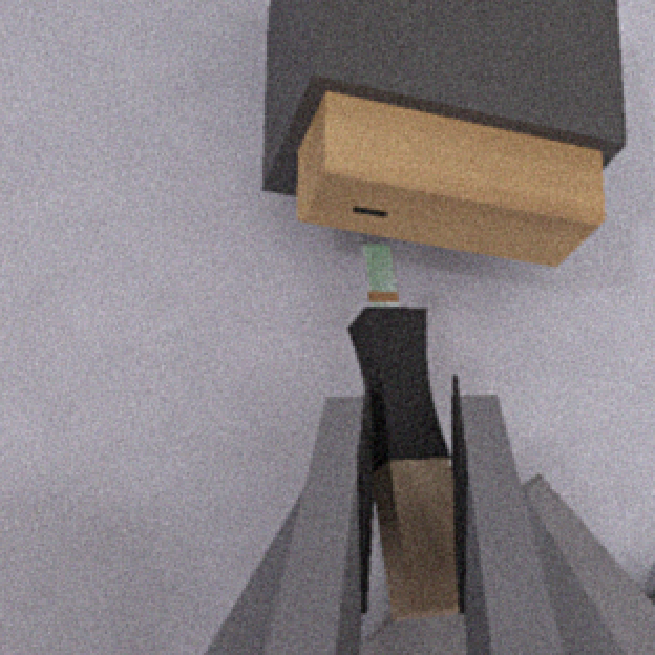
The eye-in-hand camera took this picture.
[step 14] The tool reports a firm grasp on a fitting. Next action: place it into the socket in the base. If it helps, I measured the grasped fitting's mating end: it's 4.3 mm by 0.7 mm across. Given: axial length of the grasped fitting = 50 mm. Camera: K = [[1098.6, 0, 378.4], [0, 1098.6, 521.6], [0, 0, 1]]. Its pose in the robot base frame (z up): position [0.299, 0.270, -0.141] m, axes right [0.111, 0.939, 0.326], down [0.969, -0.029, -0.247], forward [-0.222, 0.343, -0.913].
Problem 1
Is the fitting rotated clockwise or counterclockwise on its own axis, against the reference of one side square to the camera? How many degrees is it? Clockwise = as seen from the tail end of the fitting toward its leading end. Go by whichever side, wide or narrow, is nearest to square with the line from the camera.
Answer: Unclear from this view: probably between 36° clockwise and 6° clockwise. A closer look or another angle would help.
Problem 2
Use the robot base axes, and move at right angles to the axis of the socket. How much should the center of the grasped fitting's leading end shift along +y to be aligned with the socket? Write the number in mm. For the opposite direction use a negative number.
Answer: 0.0
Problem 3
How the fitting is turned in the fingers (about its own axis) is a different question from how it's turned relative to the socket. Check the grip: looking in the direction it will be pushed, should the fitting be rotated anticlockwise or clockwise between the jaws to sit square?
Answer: It should be rotated anticlockwise between the jaws.
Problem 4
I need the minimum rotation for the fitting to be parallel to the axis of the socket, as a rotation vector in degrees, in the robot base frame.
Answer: [0, 0, -9]
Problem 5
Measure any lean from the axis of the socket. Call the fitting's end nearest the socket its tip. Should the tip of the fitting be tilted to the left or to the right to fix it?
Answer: The tip should be tilted to the right.
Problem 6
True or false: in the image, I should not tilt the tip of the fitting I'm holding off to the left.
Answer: True
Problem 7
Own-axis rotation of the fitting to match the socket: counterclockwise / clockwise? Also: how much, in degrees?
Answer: Unclear from this view: somewhere between 22° clockwise and 8° counterclockwise. A closer look or another angle would help.
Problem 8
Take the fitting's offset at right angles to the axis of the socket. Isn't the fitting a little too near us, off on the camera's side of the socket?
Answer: Yes
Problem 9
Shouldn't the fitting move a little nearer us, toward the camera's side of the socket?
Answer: No
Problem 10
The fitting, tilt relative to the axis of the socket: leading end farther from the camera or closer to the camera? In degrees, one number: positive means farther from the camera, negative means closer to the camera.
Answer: -3
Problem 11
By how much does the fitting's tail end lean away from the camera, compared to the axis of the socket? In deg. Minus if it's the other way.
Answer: 3
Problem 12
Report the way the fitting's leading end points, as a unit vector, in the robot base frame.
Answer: [-1.00, -0.04, 0.00]
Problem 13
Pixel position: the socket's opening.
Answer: x=370, y=212
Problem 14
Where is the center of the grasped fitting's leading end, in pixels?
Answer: x=375, y=245
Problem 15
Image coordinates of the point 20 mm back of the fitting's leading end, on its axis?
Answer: x=397, y=387
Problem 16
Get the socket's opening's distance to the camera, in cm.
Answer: 15.6 cm
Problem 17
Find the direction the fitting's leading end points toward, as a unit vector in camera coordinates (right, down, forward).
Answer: [-0.14, -0.97, 0.21]
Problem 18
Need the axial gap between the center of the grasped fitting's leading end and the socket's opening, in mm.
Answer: 6.4
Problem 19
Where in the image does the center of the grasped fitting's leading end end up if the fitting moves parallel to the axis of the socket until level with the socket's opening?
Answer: x=375, y=203
